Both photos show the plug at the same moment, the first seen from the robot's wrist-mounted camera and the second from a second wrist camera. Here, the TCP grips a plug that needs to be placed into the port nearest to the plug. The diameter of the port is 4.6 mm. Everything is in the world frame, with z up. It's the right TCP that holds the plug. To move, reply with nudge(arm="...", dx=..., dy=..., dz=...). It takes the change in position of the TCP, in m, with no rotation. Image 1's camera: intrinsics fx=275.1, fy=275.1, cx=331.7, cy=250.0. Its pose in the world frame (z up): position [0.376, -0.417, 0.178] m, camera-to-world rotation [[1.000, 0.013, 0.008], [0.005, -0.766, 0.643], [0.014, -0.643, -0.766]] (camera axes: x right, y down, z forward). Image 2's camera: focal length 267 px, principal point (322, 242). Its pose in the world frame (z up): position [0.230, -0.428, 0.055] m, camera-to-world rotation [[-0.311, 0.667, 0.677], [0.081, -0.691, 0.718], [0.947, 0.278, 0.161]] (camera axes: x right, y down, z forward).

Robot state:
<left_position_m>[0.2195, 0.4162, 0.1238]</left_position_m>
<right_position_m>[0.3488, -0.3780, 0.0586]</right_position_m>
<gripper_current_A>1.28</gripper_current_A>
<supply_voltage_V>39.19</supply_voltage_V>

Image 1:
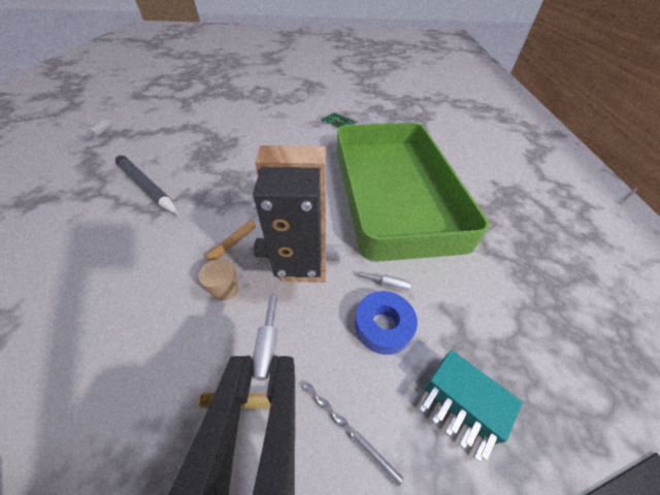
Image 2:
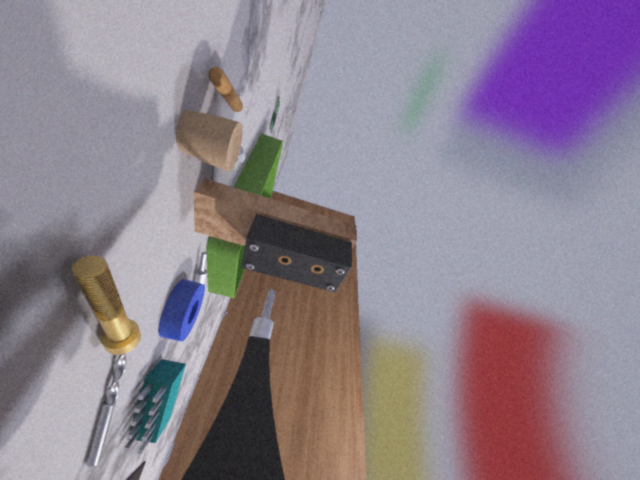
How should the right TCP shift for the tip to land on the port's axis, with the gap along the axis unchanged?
nudge(arm="right", dx=0.0033, dy=0.0000, dz=0.0029)
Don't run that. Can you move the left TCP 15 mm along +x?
nudge(arm="left", dx=0.0150, dy=0.0000, dz=0.0000)
